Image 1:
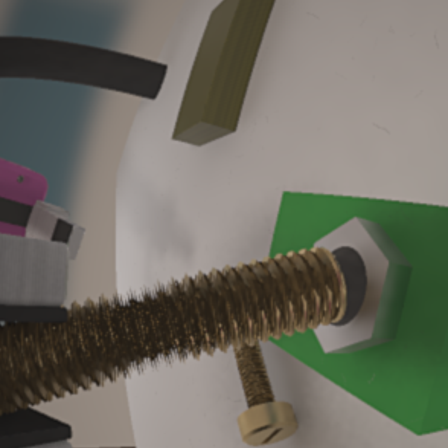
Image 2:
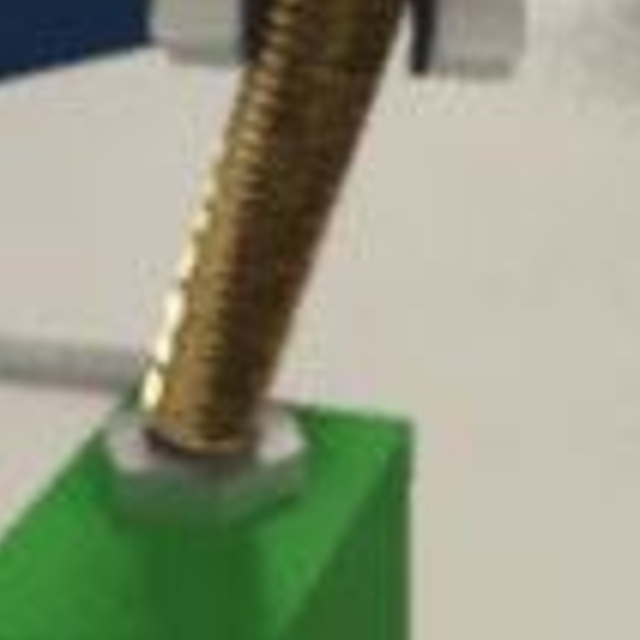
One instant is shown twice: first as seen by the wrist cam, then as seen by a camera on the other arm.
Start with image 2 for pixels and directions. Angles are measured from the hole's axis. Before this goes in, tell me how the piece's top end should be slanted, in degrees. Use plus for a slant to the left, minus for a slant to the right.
+16°
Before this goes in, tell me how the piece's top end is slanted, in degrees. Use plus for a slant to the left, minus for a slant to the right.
-16°
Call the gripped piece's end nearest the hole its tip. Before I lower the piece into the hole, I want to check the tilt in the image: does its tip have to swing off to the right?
Yes
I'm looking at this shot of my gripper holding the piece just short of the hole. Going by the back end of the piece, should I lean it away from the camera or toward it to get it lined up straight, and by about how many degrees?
Away from the camera, 15°
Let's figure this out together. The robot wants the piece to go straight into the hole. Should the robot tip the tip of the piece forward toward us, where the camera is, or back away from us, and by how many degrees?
Forward toward us, 15 degrees.
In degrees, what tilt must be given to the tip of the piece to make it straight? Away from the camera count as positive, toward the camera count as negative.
-15°
